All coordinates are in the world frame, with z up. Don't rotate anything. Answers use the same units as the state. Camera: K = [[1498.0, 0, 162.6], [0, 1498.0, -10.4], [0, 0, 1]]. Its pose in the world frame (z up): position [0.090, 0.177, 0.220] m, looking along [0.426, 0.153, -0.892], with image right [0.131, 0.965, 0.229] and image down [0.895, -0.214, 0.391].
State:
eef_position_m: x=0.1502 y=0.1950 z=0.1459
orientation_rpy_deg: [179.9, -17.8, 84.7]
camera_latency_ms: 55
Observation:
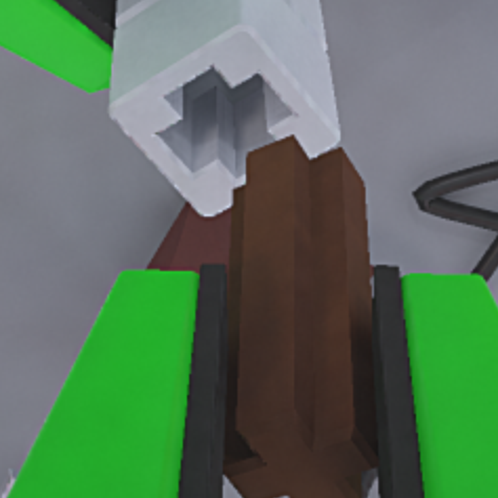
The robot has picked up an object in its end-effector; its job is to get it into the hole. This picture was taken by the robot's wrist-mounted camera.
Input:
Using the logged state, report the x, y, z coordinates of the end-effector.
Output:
x=0.1502 y=0.1950 z=0.1459
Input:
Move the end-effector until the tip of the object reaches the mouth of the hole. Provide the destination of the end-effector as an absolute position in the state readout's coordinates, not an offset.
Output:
x=0.1505 y=0.1923 z=0.1356
